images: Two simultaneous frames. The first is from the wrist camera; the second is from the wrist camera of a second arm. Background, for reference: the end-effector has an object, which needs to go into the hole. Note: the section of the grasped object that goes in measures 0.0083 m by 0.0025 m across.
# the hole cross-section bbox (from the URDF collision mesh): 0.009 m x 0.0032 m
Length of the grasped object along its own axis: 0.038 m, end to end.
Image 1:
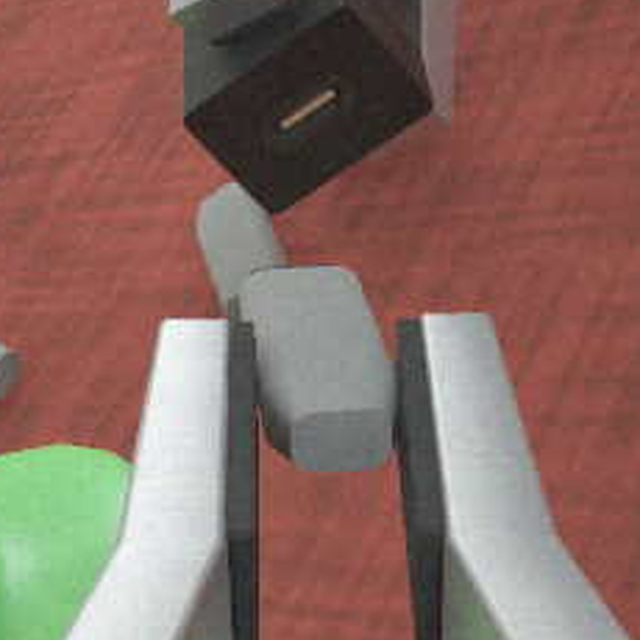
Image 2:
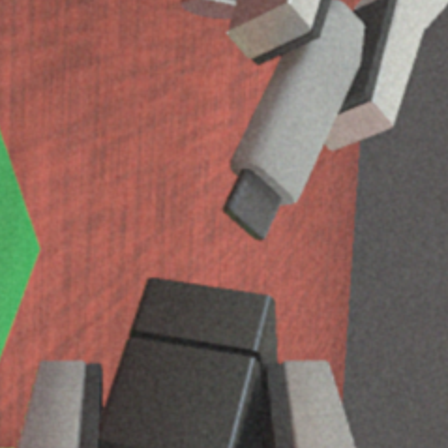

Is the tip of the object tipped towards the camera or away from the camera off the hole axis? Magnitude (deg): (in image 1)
away, 16 deg

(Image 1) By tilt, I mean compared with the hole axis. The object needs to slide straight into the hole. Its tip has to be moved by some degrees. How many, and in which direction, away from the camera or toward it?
16 degrees, toward the camera.

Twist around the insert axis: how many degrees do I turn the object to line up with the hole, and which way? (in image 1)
37°, counterclockwise

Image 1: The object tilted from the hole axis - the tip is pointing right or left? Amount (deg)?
left, 4 deg

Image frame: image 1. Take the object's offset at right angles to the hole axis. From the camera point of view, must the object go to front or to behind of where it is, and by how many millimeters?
To front, 4.0 mm

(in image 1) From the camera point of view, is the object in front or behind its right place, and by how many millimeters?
Behind, 4.0 mm
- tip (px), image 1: (292, 277)
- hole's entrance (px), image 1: (308, 113)
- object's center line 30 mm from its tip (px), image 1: (328, 398)
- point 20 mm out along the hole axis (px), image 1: (321, 221)
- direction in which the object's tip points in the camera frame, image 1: [-0.09, -0.18, 0.98]
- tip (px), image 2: (242, 225)
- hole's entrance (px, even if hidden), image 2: (214, 339)
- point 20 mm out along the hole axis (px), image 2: (248, 219)
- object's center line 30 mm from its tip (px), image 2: (321, 58)
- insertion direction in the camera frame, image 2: [-0.25, 0.71, -0.66]
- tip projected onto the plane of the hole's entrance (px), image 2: (204, 359)
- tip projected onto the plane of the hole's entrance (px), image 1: (280, 149)
